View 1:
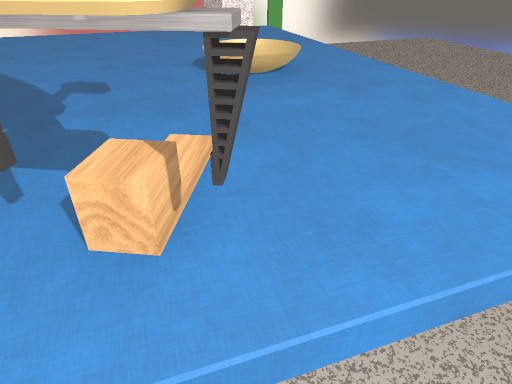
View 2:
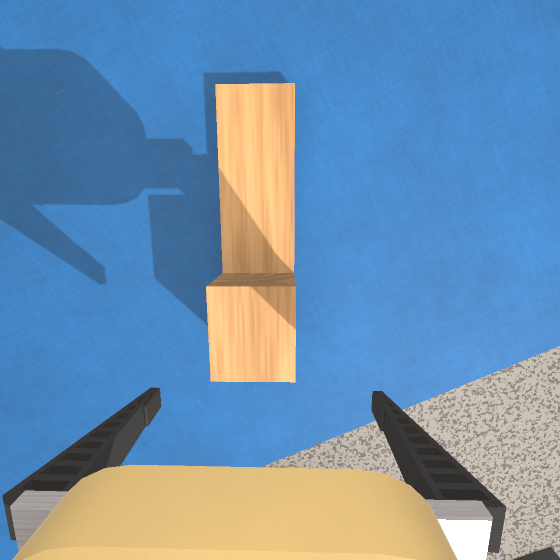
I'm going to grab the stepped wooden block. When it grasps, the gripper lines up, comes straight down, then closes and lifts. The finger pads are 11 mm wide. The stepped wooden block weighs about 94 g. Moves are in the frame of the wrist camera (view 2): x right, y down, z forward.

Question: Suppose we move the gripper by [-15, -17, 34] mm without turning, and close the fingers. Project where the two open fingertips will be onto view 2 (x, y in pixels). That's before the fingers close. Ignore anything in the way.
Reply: [157, 348] and [330, 350]

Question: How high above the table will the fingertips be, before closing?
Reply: 21 mm

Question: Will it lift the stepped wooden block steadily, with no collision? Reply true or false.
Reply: true
